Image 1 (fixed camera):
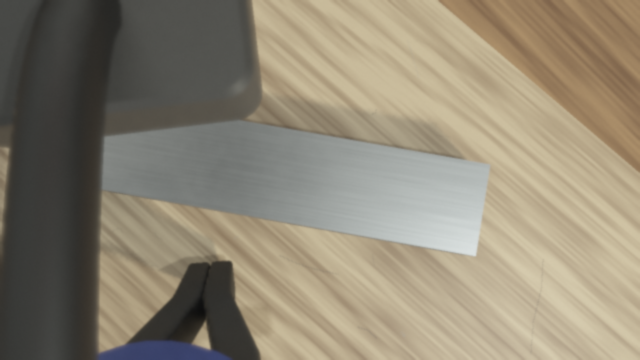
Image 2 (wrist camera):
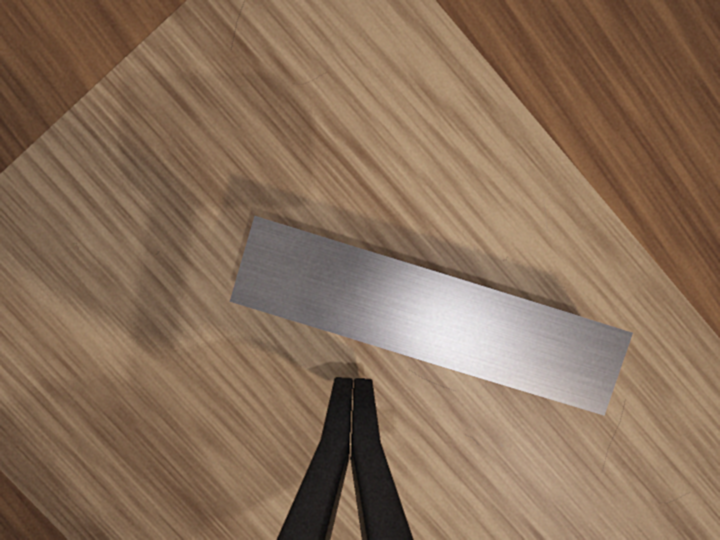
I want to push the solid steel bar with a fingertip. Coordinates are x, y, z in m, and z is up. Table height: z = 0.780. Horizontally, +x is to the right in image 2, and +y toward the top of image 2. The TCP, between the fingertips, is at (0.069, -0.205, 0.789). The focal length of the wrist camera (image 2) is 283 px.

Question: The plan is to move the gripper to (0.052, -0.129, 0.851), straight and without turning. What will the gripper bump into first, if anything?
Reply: Nothing

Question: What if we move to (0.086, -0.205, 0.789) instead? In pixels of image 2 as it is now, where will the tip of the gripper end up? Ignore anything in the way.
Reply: (393, 388)
